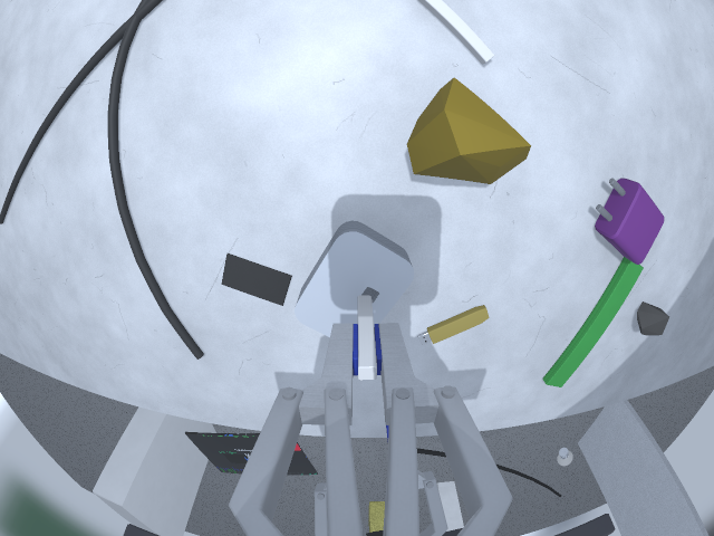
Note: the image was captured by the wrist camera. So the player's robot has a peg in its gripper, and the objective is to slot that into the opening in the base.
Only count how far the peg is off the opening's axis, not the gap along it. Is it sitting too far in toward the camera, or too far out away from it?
Too far out away from it
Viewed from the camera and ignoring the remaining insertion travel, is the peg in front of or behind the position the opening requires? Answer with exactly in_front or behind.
behind
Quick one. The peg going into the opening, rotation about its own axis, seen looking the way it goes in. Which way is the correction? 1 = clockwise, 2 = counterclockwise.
1
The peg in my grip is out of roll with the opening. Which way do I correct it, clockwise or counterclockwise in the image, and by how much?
Clockwise, by 32°.
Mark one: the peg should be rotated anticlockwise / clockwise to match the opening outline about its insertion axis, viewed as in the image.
clockwise
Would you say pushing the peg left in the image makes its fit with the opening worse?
Yes
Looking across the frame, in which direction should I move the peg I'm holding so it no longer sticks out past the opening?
To the right.
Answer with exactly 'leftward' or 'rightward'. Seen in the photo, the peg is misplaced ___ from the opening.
leftward
